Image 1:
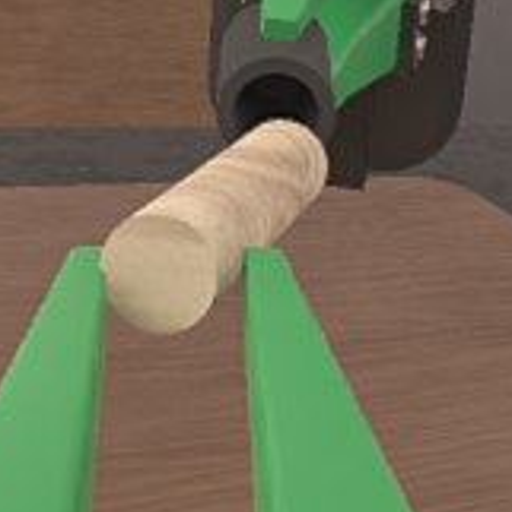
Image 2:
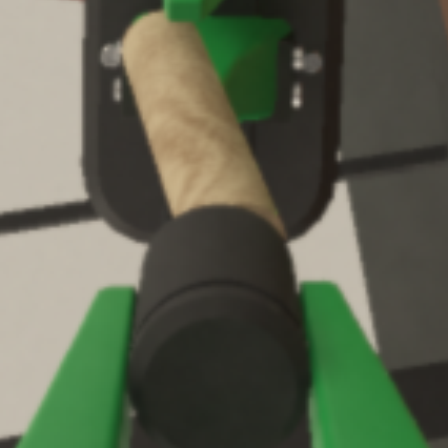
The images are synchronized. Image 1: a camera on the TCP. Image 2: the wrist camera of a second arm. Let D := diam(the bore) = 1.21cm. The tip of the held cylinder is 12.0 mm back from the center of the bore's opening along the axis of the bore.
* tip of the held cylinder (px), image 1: (282, 165)
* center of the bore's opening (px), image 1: (275, 113)
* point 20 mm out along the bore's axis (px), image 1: (276, 175)
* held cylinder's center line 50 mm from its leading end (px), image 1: (159, 271)
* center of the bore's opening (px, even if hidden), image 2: (218, 277)
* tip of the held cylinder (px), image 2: (236, 245)
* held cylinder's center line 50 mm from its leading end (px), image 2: (162, 49)
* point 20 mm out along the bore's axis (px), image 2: (216, 215)
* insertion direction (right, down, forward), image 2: [0.04, 0.19, -0.98]
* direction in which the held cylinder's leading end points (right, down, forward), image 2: [0.24, 0.44, -0.87]
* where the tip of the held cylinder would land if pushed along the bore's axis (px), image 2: (238, 285)
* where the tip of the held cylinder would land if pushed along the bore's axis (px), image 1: (282, 128)

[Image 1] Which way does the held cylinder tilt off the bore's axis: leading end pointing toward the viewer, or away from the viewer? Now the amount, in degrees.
away, 13 degrees

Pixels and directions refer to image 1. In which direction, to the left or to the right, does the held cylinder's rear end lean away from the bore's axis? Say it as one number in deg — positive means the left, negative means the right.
14

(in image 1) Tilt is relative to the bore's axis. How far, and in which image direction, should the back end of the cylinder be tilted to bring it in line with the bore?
14° to the right

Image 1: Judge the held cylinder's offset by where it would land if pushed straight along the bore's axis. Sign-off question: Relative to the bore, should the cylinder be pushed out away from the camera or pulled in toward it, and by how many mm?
In toward the camera, 2.3 mm

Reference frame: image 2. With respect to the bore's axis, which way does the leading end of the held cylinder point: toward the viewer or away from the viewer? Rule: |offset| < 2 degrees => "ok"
away

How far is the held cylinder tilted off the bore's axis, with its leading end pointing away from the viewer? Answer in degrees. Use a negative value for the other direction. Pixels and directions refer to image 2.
16
